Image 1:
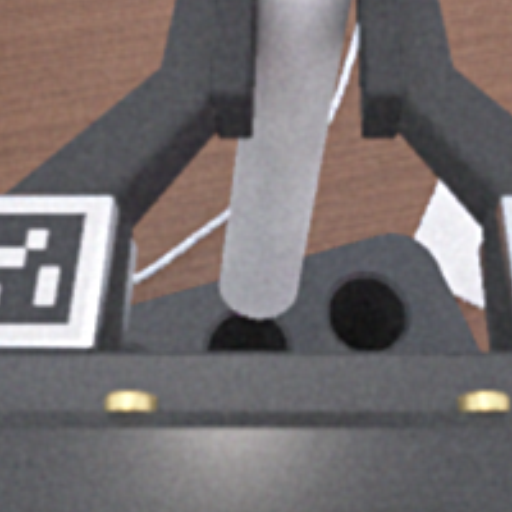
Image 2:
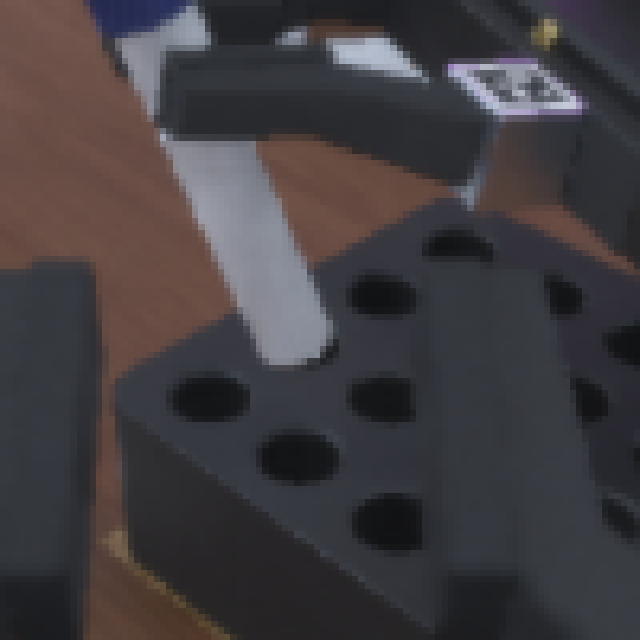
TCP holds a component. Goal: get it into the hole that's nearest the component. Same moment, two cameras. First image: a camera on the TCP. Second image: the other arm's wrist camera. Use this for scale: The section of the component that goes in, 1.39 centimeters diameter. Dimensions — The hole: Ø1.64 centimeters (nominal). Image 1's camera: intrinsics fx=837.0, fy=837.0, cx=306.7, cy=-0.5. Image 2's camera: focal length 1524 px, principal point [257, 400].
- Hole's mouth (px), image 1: [247, 348]
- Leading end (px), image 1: [257, 290]
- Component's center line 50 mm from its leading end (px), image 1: [295, 51]
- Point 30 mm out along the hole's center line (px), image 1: [248, 276]
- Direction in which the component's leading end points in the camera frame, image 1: [-0.14, 0.89, 0.44]
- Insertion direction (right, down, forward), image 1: [-0.05, 0.72, 0.70]
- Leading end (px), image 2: [297, 343]
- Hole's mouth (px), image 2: [299, 453]
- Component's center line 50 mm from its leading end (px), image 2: [200, 124]
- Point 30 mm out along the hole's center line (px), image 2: [298, 330]
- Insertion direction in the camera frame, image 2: [0.02, 0.78, 0.63]
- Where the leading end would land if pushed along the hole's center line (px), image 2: [297, 447]
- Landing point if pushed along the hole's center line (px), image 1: [255, 350]
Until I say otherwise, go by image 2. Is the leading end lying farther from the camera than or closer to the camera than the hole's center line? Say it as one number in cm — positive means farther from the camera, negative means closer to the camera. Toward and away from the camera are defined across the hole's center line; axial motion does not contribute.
+0.17
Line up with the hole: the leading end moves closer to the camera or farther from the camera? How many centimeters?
Closer, 0.17 cm
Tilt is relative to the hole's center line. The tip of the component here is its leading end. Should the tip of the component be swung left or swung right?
It should be swung left.
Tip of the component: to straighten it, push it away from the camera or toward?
Toward
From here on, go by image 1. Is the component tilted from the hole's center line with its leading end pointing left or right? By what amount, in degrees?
Left, 6°
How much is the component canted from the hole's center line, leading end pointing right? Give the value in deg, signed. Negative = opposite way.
-6
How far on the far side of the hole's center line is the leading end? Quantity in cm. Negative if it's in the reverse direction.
-0.05
